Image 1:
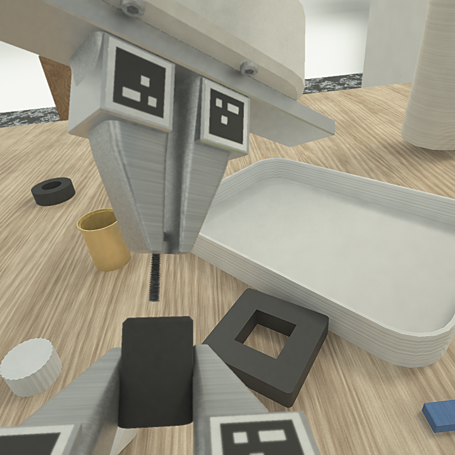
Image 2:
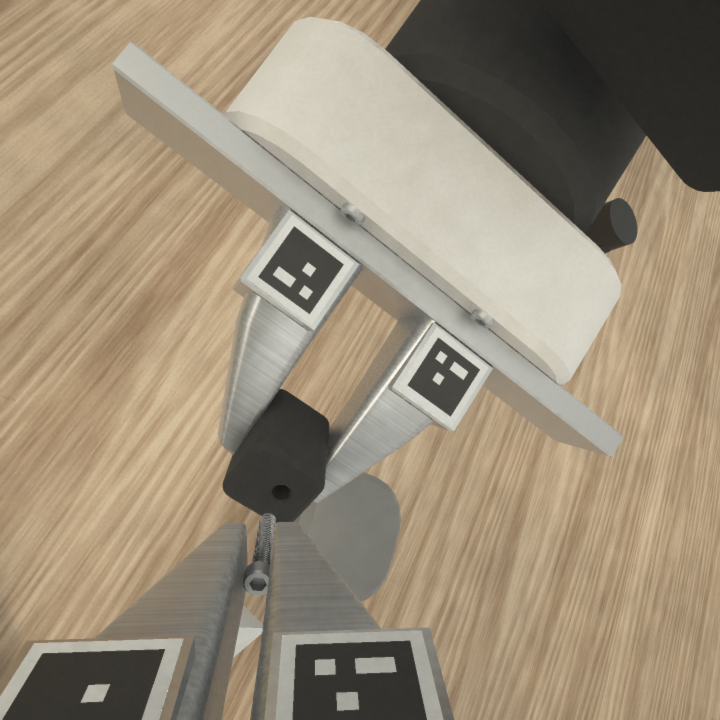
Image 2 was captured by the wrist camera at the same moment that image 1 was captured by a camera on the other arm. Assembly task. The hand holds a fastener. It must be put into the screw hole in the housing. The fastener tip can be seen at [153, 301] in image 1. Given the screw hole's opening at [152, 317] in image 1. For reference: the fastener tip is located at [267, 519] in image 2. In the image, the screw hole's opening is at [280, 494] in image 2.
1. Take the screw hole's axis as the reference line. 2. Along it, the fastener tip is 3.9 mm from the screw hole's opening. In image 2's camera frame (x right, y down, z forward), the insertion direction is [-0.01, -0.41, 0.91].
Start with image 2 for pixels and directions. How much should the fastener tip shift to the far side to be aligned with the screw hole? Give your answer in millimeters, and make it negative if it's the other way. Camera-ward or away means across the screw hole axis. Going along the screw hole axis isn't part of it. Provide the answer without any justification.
-3.2

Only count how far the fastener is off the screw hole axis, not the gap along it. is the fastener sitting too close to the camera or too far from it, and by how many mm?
too far from the camera, 3.2 mm

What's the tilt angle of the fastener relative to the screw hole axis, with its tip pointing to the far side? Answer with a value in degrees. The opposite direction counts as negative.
9

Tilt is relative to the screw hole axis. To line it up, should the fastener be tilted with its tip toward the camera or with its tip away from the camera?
Tilt it 9° with its tip toward the camera.

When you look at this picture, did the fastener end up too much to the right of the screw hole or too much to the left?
left

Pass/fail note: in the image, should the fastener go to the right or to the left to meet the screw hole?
To the right

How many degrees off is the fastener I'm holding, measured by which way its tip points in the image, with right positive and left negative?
-2°

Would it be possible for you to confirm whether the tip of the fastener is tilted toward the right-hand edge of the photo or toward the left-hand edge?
It is tilted toward the left-hand edge.
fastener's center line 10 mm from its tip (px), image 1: [155, 261]
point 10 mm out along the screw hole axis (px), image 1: [153, 275]
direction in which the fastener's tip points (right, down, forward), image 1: [-0.03, 1.00, -0.09]
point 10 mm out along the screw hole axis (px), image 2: [273, 531]
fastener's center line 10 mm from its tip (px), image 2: [262, 553]
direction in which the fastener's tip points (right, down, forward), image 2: [-0.08, -0.27, 0.96]
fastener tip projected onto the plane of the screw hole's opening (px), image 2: [270, 505]
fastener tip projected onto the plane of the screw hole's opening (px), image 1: [153, 316]
